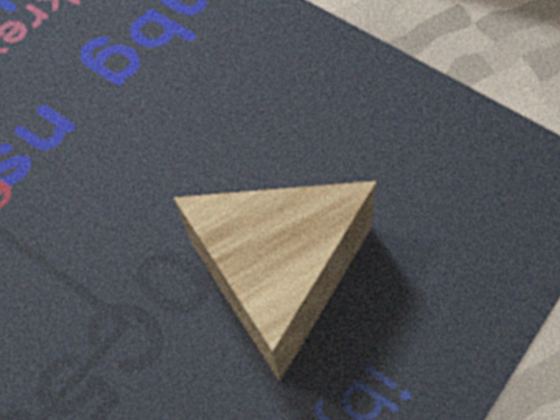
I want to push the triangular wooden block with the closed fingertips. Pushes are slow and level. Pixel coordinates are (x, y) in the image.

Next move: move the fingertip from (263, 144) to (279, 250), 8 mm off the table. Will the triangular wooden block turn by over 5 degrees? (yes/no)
no

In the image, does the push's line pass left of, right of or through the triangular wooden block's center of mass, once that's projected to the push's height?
Through it

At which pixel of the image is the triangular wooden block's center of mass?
(278, 261)

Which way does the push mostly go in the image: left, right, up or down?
down
